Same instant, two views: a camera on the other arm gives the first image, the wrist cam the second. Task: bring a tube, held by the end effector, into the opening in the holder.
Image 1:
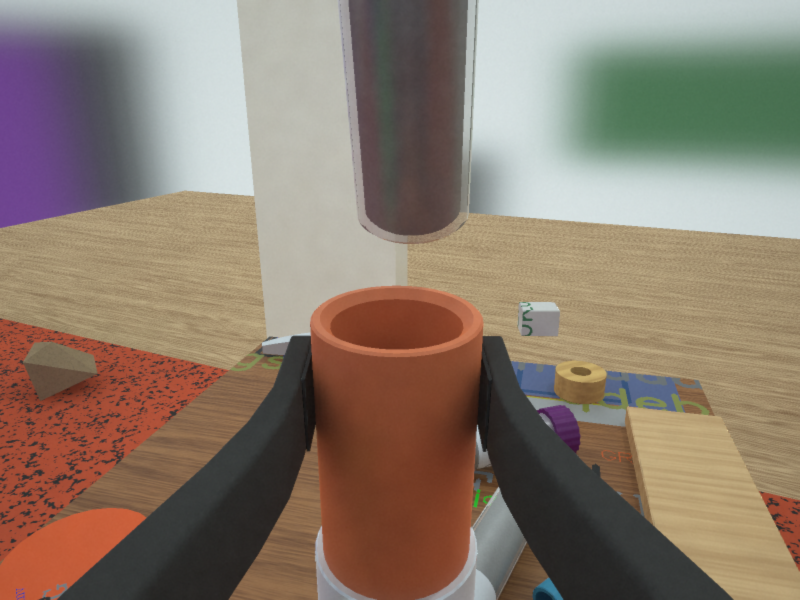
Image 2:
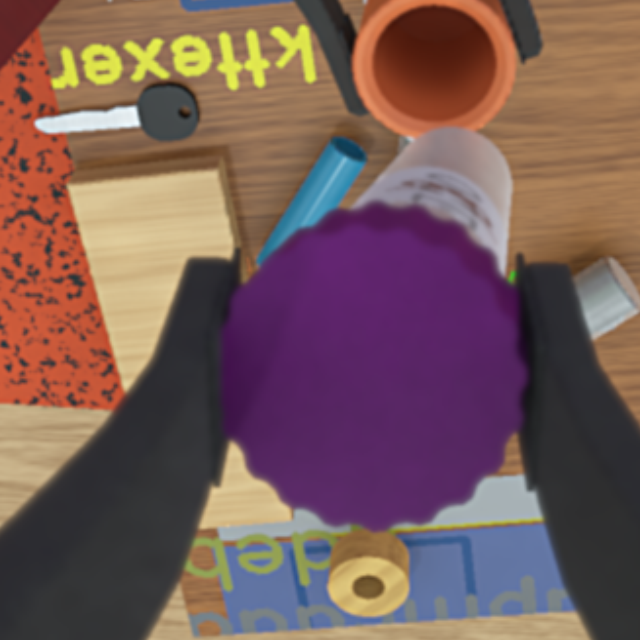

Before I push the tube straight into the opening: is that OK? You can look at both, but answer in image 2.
No. Swing the tube's rear end 4° right and 17° away from the camera, pivoting on its tip. Move the tube 3 mm left and 16 mm towards the camera. Then push it straight in.

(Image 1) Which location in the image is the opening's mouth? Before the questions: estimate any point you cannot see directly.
(396, 315)

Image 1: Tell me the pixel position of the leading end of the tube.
(412, 216)

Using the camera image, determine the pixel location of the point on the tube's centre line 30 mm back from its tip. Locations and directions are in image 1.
(409, 40)

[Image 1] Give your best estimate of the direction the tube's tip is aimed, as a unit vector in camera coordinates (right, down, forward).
[0.03, 0.77, 0.63]

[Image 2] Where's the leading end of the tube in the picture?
(451, 185)

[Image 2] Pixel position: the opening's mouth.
(434, 67)

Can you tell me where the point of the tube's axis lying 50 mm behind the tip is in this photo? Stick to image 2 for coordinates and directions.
(425, 245)

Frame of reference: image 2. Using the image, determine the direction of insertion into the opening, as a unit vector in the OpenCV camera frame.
[0.03, -0.39, 0.92]

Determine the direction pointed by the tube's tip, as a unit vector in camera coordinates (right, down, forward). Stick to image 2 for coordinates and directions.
[0.10, -0.11, 0.99]

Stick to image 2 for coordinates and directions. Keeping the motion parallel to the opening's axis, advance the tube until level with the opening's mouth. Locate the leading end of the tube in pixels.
(451, 155)

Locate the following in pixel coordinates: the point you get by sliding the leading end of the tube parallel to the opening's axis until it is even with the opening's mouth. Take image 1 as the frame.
(412, 279)
